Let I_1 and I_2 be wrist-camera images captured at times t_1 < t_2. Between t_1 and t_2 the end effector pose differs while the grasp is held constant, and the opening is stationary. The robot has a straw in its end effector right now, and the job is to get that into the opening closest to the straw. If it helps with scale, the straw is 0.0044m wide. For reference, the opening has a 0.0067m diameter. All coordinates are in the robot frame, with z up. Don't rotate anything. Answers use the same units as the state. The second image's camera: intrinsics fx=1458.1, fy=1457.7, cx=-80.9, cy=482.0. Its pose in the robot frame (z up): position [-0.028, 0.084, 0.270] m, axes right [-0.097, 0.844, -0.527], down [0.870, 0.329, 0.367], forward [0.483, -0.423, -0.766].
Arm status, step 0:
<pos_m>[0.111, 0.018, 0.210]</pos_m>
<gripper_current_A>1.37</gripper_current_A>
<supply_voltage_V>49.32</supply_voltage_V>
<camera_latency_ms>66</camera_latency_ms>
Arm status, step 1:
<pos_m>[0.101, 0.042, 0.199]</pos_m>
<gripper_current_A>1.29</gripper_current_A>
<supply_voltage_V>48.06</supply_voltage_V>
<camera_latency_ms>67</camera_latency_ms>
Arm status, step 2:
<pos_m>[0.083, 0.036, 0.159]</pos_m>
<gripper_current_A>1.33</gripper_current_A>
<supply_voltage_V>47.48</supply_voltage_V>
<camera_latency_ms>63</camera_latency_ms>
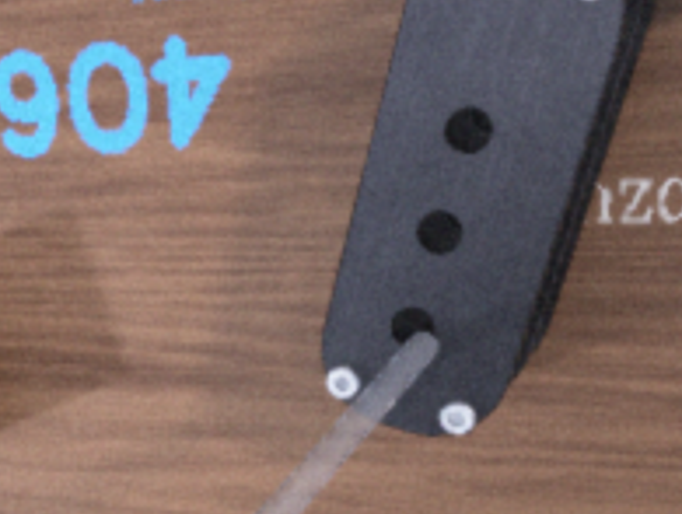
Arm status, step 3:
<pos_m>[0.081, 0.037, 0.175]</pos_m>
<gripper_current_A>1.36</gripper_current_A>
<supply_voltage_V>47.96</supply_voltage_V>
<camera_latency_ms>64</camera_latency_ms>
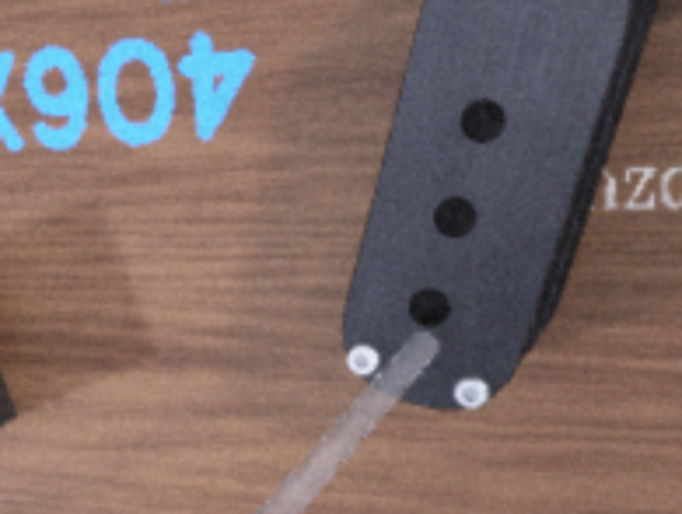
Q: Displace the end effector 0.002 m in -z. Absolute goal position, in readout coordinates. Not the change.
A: [0.081, 0.037, 0.173]
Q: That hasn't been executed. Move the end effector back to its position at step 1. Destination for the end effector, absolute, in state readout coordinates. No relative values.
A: [0.101, 0.042, 0.199]
